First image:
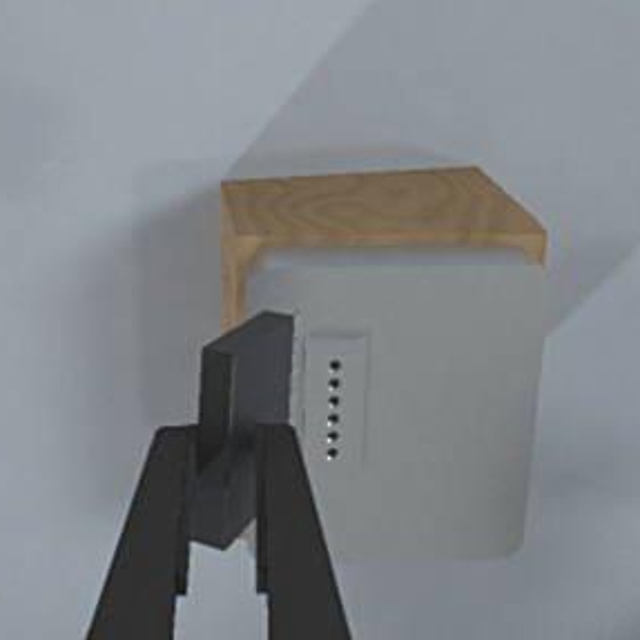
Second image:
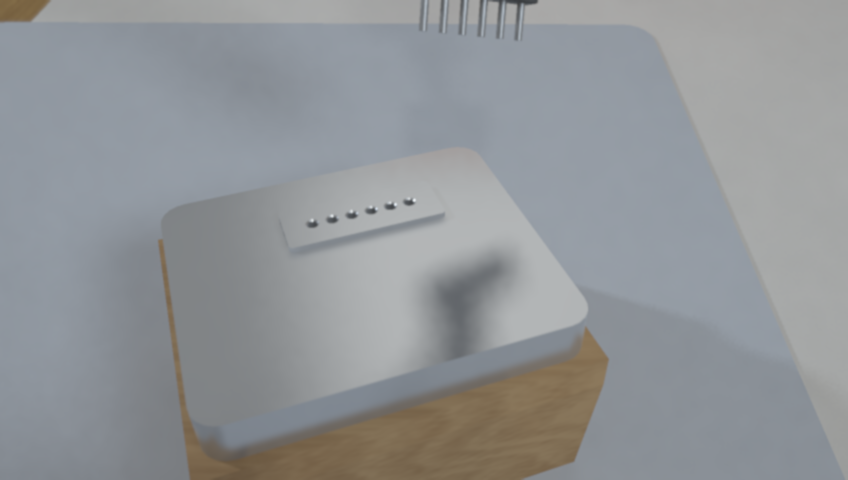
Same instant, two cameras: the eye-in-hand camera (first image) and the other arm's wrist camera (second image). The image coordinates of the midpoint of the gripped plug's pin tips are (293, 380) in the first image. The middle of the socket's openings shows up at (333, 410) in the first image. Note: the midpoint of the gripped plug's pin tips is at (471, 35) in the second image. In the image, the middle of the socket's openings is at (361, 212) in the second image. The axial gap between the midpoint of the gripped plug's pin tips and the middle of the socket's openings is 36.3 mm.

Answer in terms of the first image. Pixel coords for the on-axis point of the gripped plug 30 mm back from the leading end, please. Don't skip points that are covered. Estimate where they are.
(224, 440)
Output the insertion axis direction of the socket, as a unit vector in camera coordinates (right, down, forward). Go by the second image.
[0.02, 0.76, 0.65]
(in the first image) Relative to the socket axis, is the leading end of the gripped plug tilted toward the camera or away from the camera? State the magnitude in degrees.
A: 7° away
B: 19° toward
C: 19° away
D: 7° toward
C
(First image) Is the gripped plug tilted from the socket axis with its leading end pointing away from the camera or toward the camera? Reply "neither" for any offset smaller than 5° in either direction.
away
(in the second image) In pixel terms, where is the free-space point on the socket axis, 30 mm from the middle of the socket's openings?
(352, 108)
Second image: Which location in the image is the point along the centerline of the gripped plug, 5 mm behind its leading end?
(473, 14)
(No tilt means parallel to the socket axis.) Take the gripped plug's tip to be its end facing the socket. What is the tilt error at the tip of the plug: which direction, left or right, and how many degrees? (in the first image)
Right, 23°
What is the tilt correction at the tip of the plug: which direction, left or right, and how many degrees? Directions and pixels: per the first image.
Left, 23°
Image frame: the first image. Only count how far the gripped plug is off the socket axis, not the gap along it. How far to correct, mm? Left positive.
-8 mm
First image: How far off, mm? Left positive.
8 mm
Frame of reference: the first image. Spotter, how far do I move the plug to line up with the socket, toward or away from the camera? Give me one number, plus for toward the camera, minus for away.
-35 mm
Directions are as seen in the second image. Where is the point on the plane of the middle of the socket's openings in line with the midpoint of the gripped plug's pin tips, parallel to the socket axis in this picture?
(468, 159)
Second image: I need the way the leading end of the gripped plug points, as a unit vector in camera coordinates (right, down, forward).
[-0.07, 0.98, 0.19]
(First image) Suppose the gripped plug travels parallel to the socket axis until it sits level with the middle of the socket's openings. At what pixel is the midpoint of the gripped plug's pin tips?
(285, 288)
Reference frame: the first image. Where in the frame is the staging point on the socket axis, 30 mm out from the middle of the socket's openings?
(348, 500)
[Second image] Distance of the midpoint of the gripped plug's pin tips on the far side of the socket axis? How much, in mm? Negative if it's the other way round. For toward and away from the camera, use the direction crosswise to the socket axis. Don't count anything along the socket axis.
22
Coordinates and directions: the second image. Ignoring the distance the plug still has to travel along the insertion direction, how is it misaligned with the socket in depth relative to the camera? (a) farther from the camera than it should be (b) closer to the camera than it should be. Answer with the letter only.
a
